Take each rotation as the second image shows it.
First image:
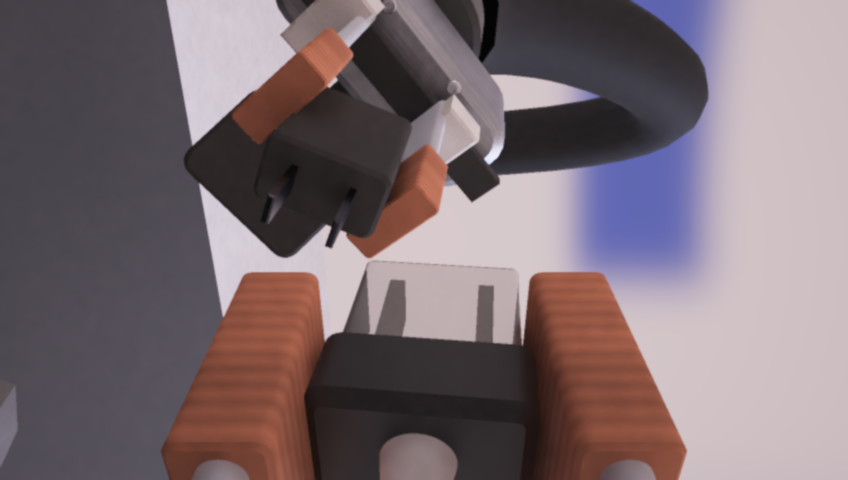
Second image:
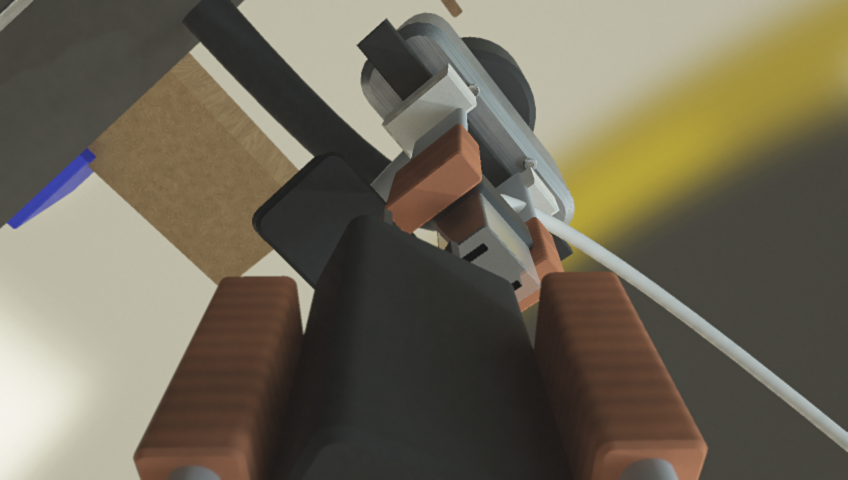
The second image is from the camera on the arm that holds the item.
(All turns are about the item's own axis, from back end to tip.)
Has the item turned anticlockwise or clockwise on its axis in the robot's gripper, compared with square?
Clockwise
